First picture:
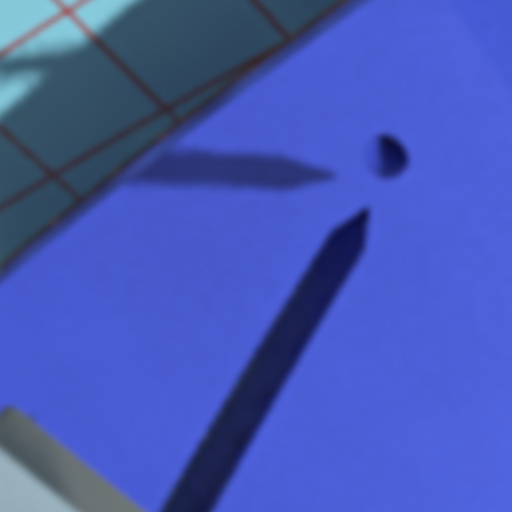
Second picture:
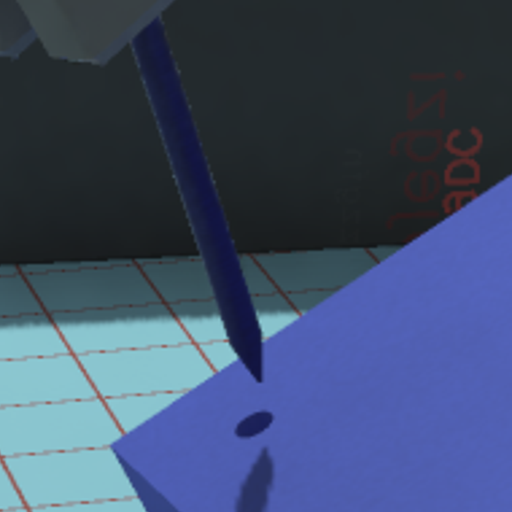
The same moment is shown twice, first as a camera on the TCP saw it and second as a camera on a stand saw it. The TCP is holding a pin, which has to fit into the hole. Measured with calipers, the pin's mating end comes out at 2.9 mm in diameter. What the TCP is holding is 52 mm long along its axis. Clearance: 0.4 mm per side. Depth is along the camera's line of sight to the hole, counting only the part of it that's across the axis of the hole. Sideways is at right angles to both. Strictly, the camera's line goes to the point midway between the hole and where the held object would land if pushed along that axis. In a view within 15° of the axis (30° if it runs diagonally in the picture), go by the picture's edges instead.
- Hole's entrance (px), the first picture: x=385, y=156
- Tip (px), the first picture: x=368, y=208
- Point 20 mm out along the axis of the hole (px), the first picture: x=283, y=277
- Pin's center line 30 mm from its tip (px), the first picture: x=200, y=487
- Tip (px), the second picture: x=260, y=381
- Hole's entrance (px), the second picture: x=254, y=424
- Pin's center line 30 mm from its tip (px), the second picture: x=162, y=82
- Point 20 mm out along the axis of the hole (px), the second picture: x=157, y=238
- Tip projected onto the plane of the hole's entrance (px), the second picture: x=278, y=418
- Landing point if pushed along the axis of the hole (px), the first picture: x=386, y=186
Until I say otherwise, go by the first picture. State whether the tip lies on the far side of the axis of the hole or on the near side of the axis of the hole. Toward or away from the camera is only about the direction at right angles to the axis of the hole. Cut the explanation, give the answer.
Far side
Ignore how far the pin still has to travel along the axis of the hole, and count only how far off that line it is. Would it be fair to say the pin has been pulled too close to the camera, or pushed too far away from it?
pushed
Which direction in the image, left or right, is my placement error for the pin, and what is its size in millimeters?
Right, 1 mm
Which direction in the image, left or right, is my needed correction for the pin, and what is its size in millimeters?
Left, 1 mm
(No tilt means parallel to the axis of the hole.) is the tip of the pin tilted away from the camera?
no
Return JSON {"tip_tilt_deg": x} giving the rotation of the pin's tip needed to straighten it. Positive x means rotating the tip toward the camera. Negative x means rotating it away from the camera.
{"tip_tilt_deg": -8}
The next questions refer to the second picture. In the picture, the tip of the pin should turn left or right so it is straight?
right
